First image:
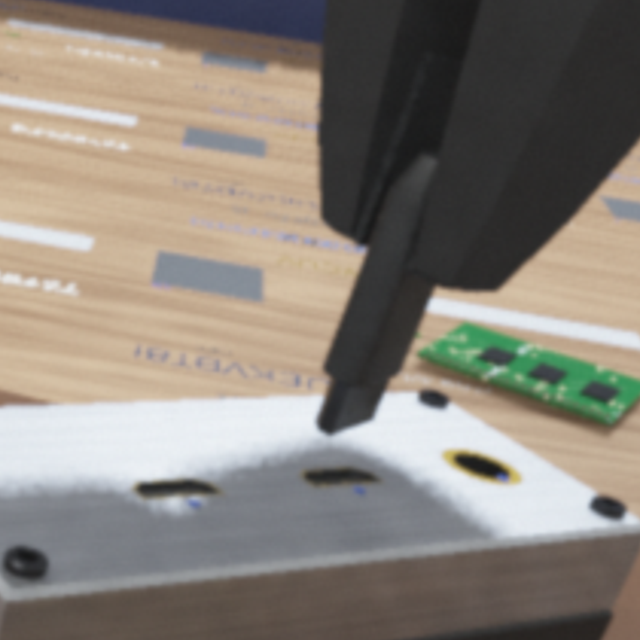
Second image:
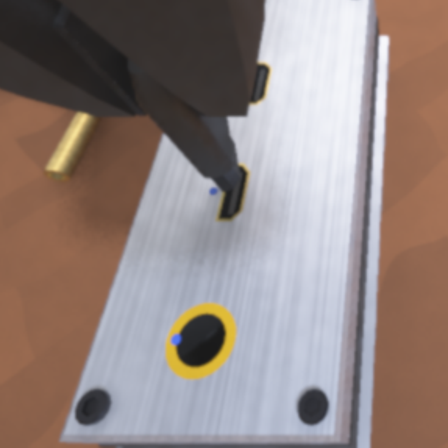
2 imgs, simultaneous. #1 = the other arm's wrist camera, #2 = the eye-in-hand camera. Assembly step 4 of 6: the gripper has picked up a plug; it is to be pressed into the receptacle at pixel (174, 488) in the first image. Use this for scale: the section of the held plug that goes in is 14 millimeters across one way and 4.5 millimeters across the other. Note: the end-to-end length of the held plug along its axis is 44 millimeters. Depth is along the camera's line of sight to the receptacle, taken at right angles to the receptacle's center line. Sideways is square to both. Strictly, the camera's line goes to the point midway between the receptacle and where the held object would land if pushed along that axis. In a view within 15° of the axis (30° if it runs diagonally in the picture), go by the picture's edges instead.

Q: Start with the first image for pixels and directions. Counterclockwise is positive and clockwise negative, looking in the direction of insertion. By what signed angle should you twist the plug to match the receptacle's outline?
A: -19°
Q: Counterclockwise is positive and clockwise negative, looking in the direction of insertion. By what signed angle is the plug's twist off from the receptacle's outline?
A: +19°
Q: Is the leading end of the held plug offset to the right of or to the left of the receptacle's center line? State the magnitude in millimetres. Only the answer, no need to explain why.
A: 21.4 mm right
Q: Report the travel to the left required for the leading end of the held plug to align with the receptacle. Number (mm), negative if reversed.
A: +21.4
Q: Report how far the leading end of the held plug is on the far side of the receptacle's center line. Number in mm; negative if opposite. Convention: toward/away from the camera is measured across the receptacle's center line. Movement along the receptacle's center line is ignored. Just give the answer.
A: +21.7
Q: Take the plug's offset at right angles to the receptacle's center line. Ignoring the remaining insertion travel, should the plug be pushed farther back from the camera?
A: No.
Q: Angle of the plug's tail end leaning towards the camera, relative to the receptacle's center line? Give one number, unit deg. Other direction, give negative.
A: +1
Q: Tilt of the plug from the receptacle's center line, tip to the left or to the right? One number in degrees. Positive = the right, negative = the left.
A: -2
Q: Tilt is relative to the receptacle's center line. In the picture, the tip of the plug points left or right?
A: left
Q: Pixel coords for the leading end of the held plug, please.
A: [340, 423]
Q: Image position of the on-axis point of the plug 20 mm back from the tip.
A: [386, 308]
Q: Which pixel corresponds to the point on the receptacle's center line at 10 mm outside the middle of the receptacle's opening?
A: [191, 429]
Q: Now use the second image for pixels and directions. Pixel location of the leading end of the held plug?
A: [228, 163]
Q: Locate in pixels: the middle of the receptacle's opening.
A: [259, 82]
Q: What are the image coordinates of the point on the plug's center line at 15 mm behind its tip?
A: [205, 132]
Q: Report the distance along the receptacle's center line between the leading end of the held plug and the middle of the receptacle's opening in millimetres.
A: 9.4 mm
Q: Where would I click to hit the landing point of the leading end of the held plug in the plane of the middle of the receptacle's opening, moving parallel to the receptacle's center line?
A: [239, 180]
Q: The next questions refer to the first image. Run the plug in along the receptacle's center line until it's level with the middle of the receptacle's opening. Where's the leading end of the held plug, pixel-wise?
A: [322, 475]
